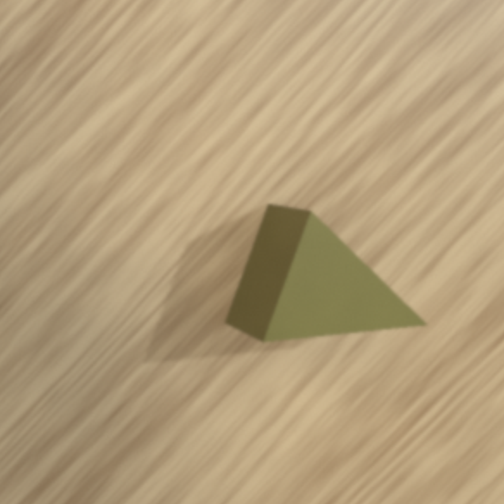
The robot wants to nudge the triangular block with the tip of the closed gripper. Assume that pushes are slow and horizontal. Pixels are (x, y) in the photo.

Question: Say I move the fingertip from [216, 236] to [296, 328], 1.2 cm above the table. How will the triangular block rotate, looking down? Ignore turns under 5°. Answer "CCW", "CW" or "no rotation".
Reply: CCW
